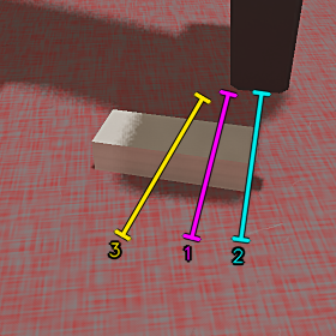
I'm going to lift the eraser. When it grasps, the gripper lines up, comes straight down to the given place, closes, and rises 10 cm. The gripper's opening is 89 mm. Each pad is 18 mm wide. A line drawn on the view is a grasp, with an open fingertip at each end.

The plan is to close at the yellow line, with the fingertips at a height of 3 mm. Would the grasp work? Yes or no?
Yes
